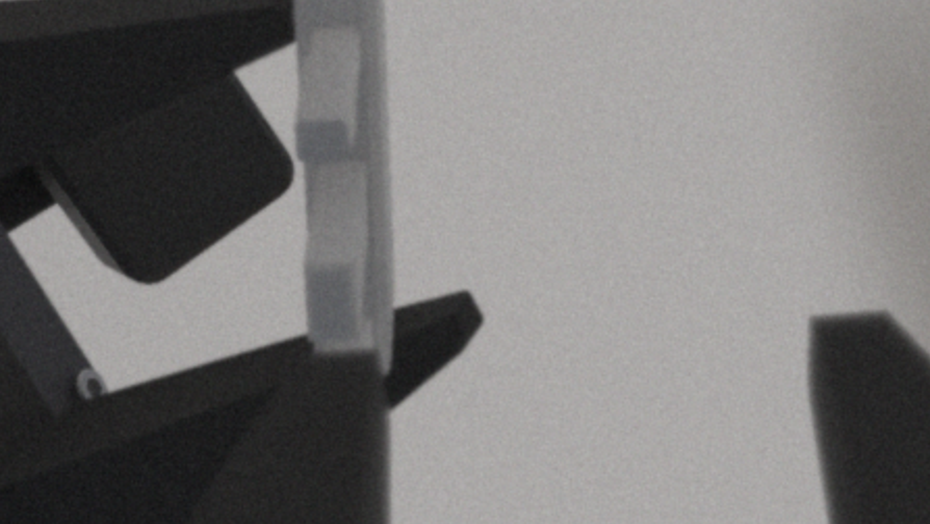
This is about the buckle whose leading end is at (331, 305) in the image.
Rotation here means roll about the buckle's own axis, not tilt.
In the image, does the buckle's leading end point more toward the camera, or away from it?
toward
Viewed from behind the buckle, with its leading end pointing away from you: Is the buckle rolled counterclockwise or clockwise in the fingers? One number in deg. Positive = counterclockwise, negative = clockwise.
+27
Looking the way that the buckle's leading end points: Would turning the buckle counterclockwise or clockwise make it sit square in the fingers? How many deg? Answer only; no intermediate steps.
clockwise, 27°
